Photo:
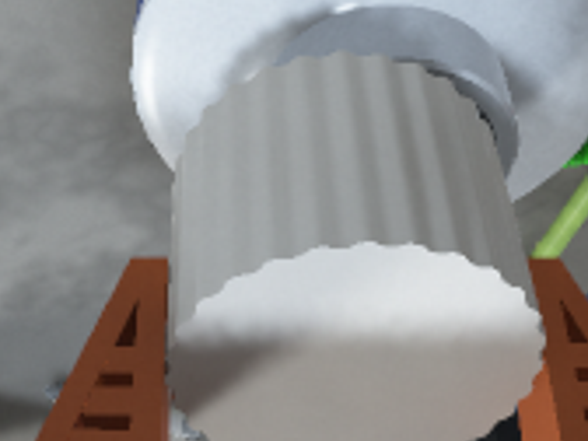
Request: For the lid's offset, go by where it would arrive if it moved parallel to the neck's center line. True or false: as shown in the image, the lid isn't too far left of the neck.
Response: False
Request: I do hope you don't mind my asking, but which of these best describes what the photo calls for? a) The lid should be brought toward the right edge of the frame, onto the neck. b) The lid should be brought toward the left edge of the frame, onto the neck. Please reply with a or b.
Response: a
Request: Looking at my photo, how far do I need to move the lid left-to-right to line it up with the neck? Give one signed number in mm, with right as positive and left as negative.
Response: +6 mm
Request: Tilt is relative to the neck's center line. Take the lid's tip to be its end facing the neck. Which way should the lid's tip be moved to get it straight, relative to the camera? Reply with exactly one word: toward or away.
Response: toward
